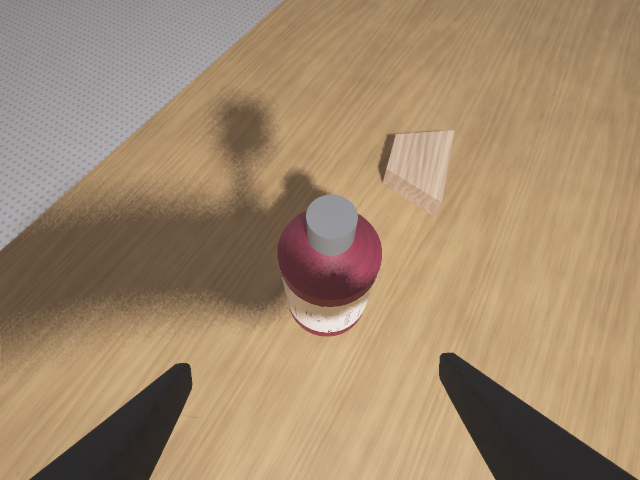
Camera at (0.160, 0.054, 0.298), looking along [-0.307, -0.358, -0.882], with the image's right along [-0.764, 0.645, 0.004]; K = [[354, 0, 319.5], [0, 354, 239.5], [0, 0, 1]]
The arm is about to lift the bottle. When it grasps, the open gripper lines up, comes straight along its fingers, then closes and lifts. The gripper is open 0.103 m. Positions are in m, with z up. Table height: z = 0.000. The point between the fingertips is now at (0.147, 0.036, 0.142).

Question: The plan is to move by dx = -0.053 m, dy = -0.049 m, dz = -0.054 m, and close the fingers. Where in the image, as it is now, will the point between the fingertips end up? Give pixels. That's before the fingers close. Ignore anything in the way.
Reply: (331, 265)

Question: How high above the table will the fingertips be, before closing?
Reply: 0.088 m

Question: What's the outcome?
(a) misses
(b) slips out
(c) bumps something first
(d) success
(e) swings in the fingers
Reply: d
